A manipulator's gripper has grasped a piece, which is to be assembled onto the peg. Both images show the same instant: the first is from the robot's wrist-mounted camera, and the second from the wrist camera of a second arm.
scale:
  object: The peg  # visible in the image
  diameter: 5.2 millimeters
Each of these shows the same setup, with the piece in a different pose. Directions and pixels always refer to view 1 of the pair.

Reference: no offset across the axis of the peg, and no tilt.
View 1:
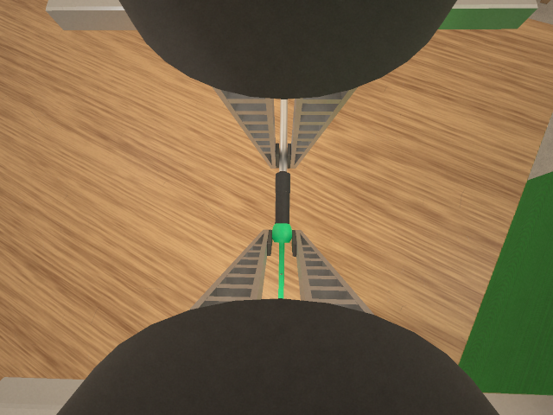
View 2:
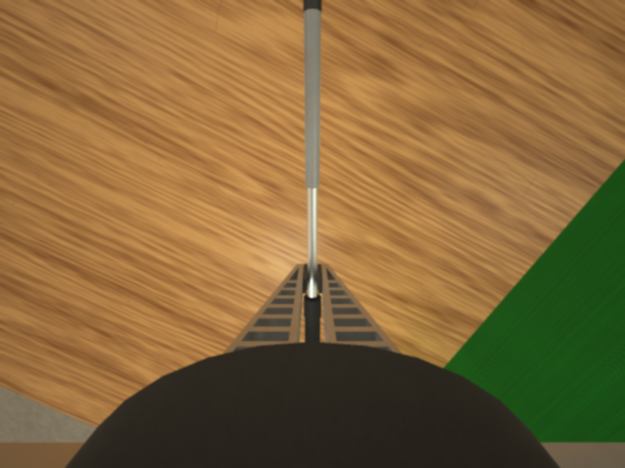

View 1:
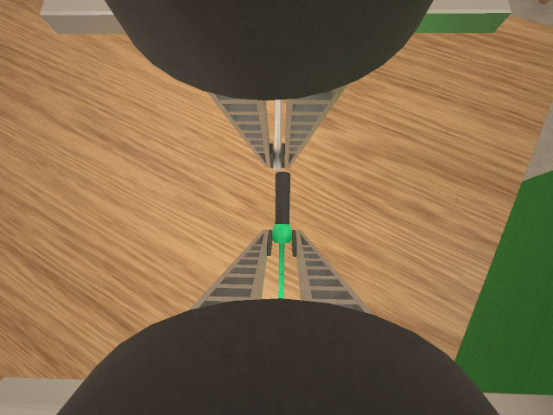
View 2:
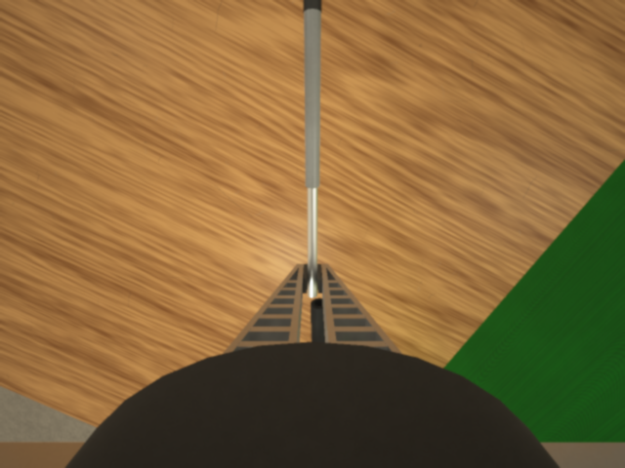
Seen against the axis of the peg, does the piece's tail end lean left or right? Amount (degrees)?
0 degrees
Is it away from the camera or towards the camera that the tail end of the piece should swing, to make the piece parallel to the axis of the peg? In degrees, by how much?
Towards, 2 degrees
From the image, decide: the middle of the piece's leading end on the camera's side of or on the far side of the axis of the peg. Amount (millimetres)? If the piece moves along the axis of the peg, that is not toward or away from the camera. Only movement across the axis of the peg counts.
Camera's side, 4 mm
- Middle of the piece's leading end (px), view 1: [282, 173]
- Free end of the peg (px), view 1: [277, 171]
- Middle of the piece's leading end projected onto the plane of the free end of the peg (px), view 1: [283, 169]
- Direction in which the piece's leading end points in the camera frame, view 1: [0.02, -0.99, 0.13]

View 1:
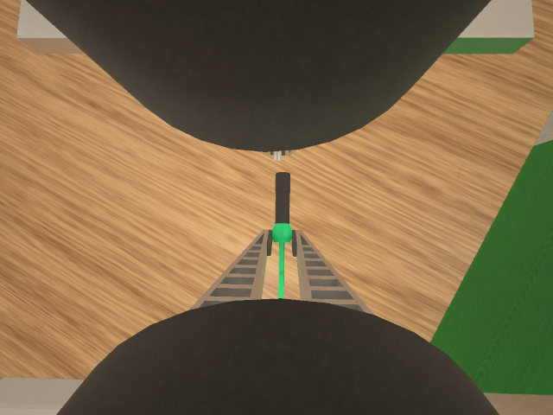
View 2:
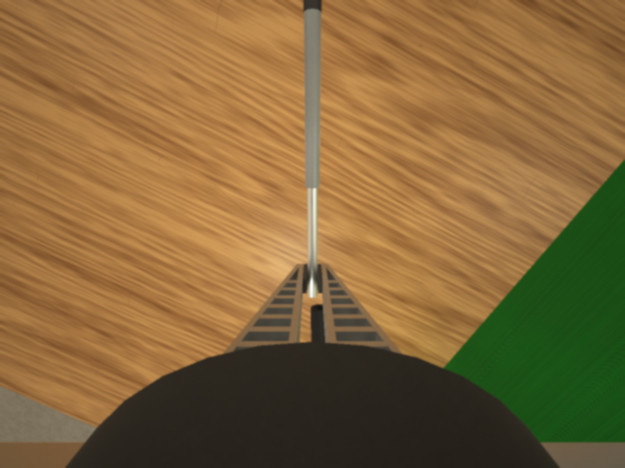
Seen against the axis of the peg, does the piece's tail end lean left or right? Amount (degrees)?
0 degrees
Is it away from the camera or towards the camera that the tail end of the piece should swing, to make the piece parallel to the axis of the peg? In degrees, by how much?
Away, 9 degrees
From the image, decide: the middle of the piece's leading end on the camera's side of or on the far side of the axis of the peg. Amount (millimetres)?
0 mm
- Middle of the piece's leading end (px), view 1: [282, 174]
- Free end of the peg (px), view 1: [277, 161]
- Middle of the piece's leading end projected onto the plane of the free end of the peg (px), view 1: [283, 161]
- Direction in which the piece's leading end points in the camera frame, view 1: [0.02, -0.98, 0.17]

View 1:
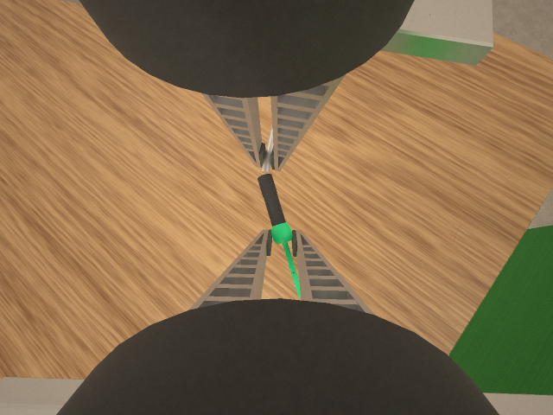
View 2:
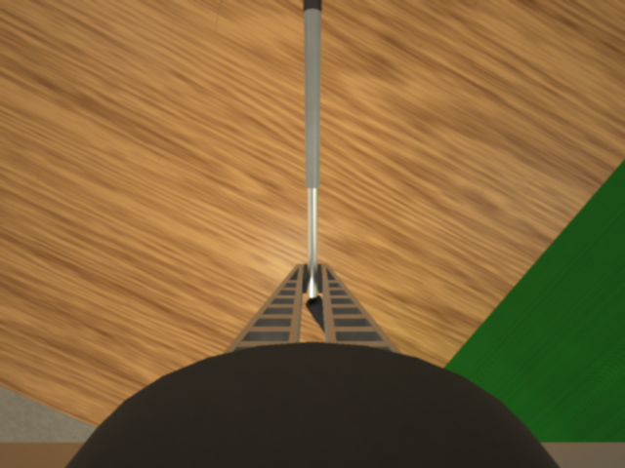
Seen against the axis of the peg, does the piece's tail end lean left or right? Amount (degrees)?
Right, 28 degrees
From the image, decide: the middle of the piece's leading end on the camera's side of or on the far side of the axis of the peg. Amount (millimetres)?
Camera's side, 1 mm
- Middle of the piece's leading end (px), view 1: [264, 176]
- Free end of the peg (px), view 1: [265, 172]
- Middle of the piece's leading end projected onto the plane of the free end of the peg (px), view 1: [265, 172]
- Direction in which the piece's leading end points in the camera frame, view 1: [-0.29, -0.94, 0.15]

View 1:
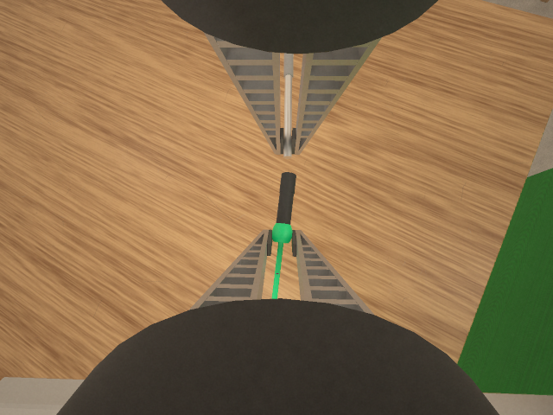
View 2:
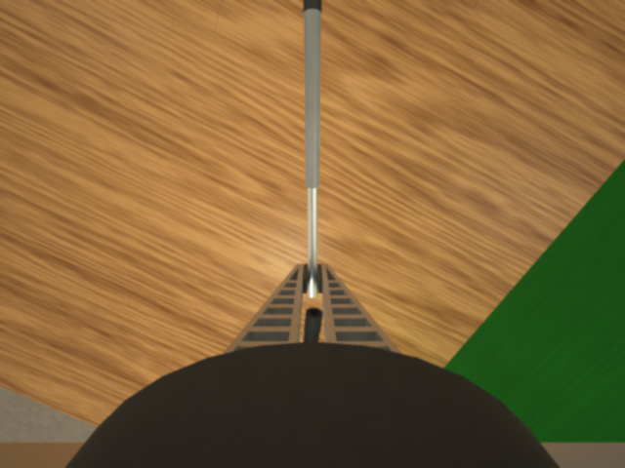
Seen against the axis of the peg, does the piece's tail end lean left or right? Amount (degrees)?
Left, 6 degrees
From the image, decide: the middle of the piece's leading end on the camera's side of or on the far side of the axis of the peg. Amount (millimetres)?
0 mm
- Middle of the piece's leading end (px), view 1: [288, 174]
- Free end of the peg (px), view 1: [287, 157]
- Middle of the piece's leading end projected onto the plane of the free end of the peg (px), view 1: [289, 157]
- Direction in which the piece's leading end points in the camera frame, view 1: [0.12, -0.98, 0.17]
